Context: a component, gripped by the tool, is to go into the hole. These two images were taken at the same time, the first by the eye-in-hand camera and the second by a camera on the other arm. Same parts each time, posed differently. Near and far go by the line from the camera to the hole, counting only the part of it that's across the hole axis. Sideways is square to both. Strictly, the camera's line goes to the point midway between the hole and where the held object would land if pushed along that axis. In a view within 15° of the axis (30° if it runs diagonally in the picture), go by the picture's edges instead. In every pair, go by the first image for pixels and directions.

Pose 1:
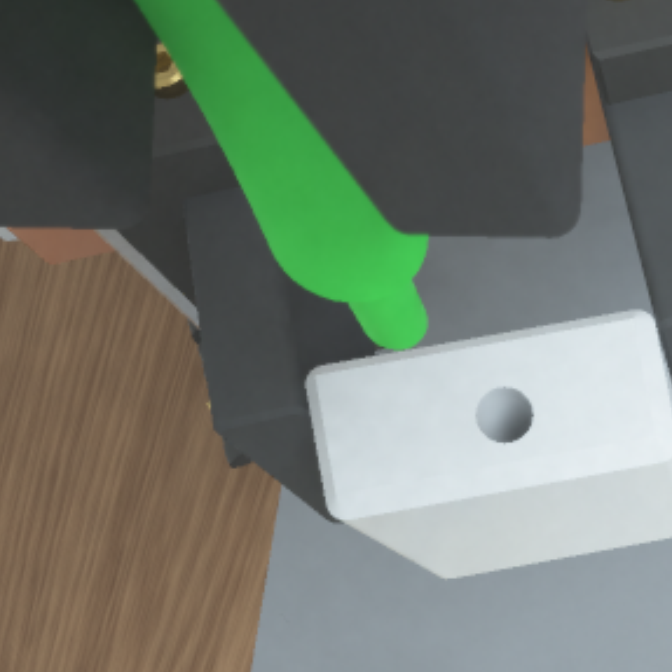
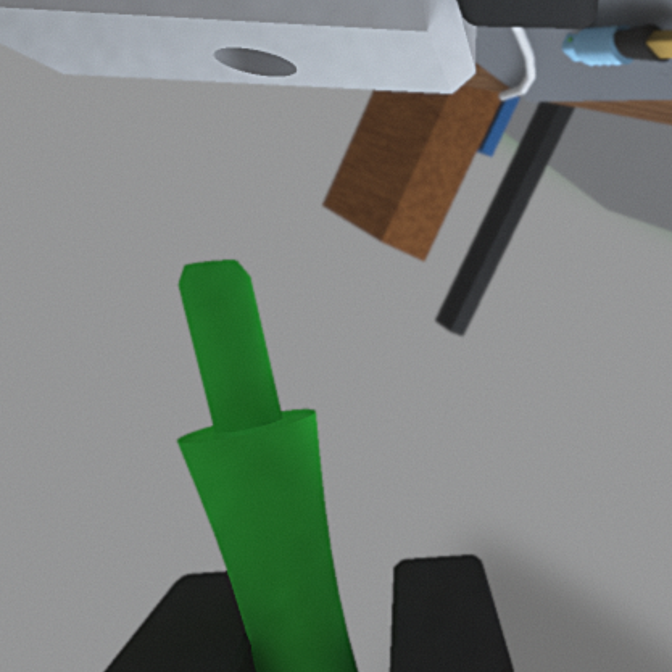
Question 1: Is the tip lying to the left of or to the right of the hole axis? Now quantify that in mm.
3.6 mm left
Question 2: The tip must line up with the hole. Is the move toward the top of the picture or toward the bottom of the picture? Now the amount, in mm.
0.8 mm down
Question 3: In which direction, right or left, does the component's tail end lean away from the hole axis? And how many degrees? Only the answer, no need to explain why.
10 deg right

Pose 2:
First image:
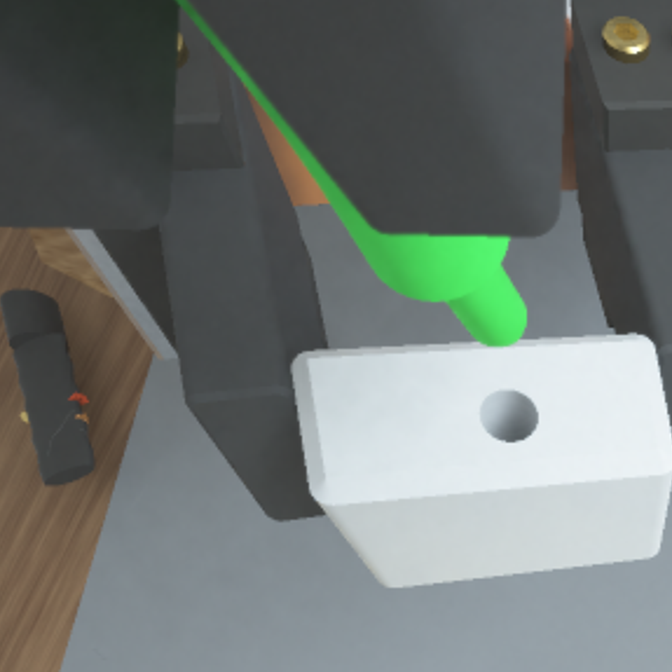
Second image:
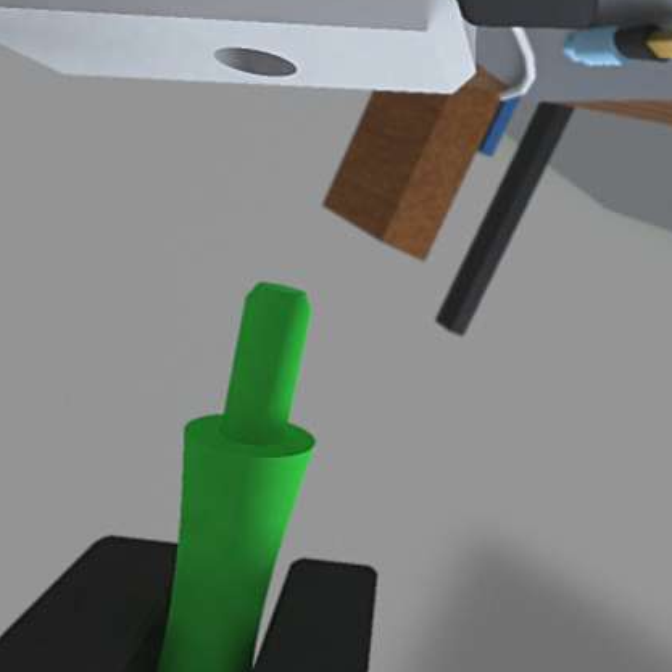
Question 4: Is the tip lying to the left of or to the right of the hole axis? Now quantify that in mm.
0.9 mm right
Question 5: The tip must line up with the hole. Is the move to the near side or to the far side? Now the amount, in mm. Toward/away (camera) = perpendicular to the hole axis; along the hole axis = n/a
1.2 mm to the far side
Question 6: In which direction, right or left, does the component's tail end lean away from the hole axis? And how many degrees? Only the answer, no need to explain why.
14 deg left

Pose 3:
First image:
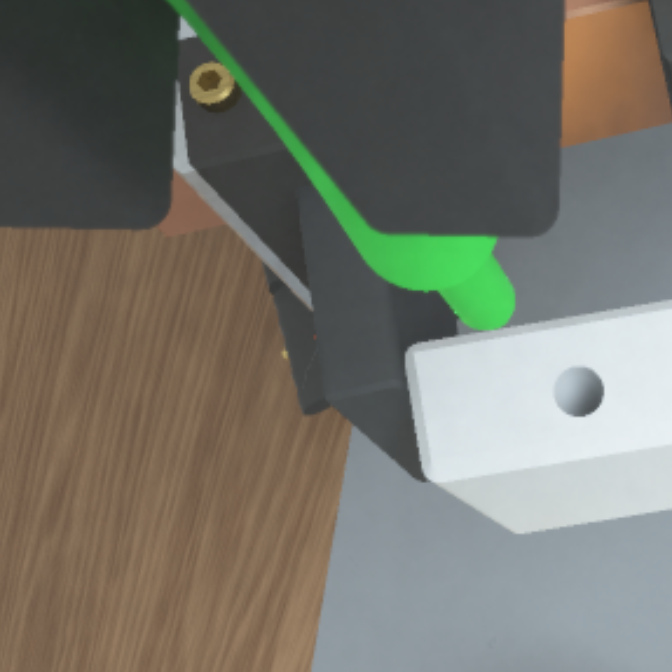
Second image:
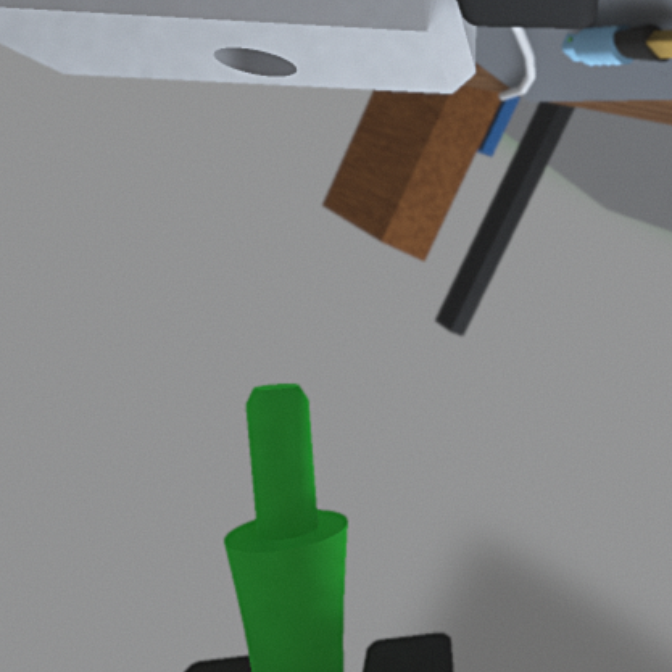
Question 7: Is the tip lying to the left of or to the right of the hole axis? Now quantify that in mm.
0.1 mm left
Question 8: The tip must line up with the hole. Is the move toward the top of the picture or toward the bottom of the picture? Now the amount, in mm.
2.9 mm up
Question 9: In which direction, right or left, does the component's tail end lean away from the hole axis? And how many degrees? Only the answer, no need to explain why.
2 deg right

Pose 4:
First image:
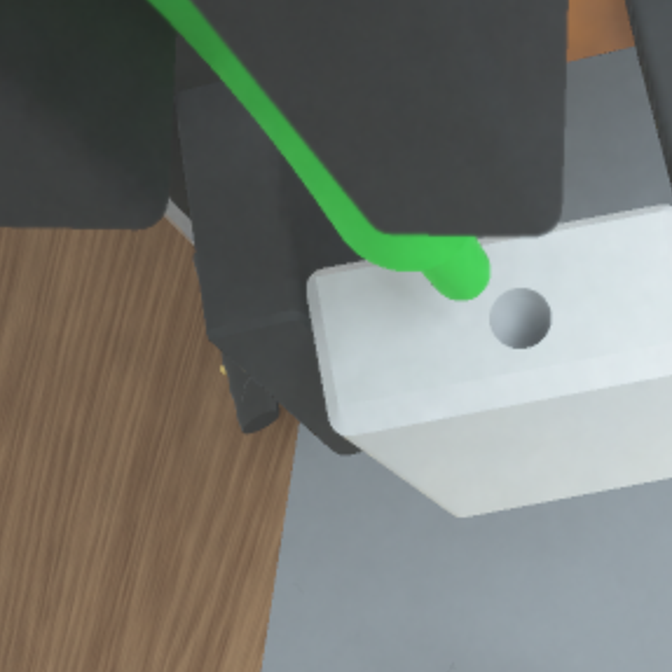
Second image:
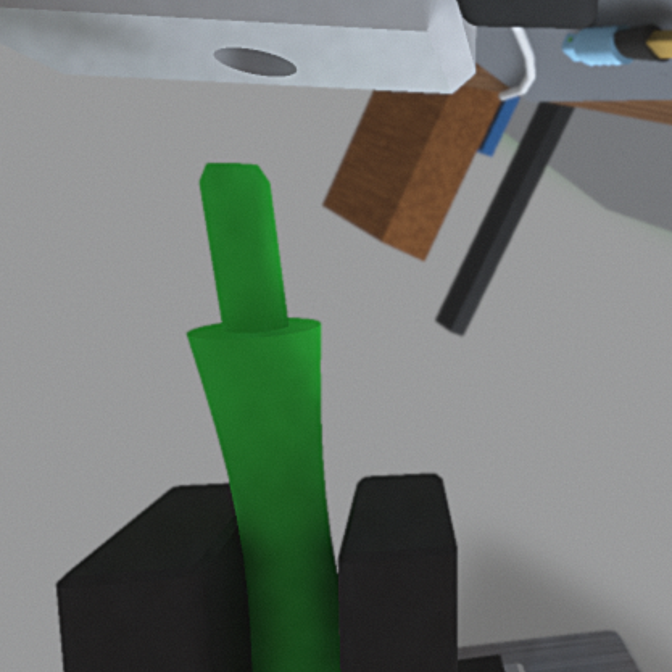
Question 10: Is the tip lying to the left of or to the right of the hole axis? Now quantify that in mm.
2.0 mm left
